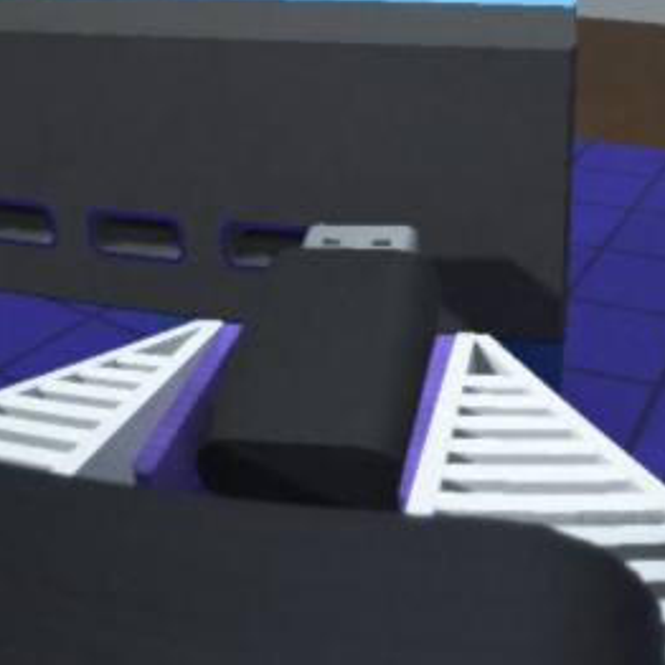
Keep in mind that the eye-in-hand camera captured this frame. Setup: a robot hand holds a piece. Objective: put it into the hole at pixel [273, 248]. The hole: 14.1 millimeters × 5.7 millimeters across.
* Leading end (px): (363, 243)
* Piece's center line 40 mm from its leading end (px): (302, 481)
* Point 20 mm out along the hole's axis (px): (228, 315)
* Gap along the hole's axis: 10.1 mm
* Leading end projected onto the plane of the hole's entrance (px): (378, 212)

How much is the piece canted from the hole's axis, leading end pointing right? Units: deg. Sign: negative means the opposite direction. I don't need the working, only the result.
-2

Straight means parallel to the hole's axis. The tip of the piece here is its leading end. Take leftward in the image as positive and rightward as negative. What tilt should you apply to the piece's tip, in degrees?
-2°

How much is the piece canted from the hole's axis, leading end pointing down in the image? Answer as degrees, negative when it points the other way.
-9

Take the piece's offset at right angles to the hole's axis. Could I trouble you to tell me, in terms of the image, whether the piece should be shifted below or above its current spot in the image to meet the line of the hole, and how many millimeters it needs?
Below, 5.9 mm

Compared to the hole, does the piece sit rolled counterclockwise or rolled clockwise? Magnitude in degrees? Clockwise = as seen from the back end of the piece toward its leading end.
Counterclockwise, 2°

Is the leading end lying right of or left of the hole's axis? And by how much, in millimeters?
Right, 15.2 mm

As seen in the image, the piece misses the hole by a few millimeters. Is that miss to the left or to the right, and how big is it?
To the right, 15.2 mm
